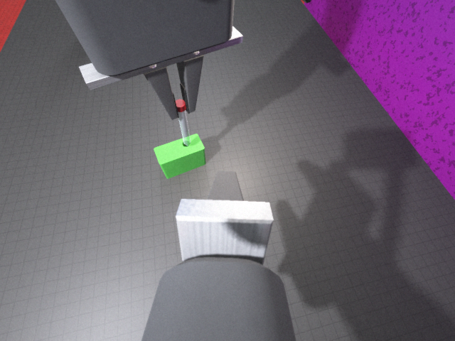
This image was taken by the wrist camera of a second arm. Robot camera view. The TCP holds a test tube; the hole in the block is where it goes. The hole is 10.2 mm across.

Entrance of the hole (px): x=186, y=143
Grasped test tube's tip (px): x=187, y=145
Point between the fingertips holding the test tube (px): x=181, y=112
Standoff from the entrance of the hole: 4.9 mm
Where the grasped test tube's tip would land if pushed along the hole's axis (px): x=188, y=147
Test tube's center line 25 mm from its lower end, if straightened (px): x=185, y=133

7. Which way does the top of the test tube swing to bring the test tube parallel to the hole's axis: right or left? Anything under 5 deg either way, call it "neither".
neither

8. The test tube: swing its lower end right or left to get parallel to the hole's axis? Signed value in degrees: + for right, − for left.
1

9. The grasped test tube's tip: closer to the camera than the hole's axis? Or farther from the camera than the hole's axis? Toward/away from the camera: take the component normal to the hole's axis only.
Closer

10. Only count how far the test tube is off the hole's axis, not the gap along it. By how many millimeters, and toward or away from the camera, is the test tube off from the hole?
6.7 mm toward the camera.

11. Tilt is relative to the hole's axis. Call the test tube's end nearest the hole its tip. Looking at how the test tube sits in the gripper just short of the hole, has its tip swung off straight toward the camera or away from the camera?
Its tip has swung 3° away from the camera.

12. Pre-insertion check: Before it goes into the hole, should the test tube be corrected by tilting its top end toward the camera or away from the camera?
Its top end should be tilted 3° away from the camera.
